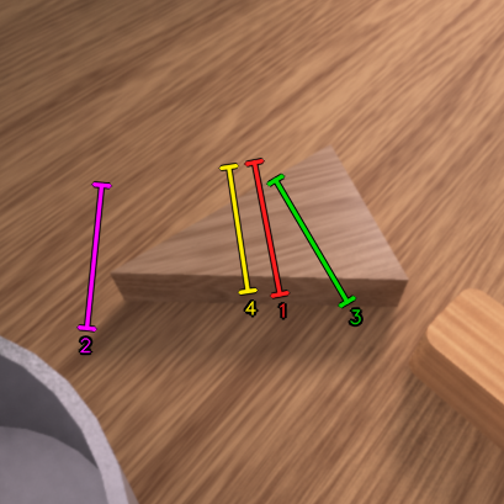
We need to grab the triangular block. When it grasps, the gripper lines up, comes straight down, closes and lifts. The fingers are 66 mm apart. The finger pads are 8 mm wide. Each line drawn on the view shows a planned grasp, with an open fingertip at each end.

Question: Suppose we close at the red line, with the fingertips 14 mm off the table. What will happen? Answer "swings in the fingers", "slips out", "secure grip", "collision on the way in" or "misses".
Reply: secure grip
